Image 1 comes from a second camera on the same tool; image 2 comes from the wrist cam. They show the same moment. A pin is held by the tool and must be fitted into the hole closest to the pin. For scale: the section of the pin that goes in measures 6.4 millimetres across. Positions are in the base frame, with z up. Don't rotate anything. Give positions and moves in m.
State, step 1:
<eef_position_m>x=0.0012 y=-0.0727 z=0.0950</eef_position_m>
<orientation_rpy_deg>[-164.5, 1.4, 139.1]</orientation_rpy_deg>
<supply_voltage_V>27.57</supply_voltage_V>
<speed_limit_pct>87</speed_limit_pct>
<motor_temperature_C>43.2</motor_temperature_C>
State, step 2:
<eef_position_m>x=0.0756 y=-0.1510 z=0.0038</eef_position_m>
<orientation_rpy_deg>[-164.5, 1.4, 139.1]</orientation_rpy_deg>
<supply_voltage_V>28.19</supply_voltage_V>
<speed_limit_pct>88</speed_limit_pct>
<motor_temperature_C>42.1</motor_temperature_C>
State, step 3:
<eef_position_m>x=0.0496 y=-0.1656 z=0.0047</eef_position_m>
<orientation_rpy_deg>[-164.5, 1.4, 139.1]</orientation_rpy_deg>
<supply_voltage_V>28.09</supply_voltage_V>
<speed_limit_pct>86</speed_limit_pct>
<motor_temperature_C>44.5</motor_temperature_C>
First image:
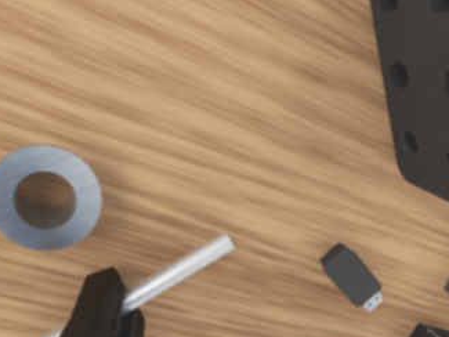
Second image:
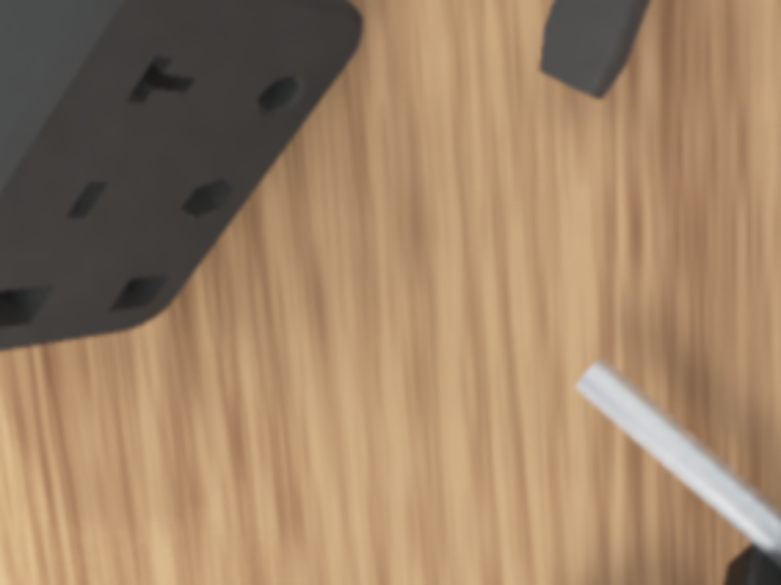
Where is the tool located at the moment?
x=0.0496 y=-0.1656 z=0.0047
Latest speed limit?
86%
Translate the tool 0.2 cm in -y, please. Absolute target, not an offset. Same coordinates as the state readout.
x=0.0496 y=-0.1676 z=0.0047
